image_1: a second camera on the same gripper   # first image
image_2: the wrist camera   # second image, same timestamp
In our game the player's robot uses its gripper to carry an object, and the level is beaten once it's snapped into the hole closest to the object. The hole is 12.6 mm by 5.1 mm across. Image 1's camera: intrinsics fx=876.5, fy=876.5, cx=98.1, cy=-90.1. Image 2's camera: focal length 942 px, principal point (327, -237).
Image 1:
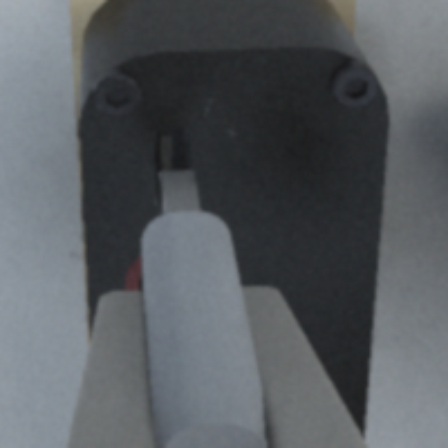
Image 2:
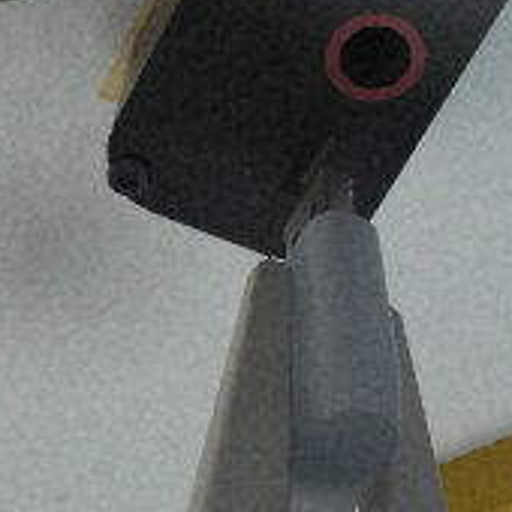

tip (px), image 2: (317, 201)
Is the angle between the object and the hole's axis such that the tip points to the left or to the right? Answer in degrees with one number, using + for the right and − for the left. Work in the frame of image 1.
0
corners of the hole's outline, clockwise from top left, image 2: (316, 124), (347, 136), (308, 200), (278, 188)
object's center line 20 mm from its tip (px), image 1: (192, 327)
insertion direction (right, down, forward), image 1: [0.00, -0.32, 0.95]
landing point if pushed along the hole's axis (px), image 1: (172, 170)
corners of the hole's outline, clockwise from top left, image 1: (154, 130), (191, 129), (192, 205), (156, 207)
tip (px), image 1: (177, 208)
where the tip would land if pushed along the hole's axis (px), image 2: (314, 162)
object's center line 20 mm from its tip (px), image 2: (325, 317)
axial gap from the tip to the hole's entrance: 8.3 mm
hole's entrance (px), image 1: (173, 168)
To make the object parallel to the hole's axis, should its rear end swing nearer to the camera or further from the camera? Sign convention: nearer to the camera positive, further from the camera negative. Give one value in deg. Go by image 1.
0
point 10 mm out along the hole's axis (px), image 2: (315, 210)
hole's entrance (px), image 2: (312, 162)
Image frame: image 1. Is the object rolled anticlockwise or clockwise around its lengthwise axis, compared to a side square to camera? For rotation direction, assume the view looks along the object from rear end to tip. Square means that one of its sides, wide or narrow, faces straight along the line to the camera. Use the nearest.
clockwise
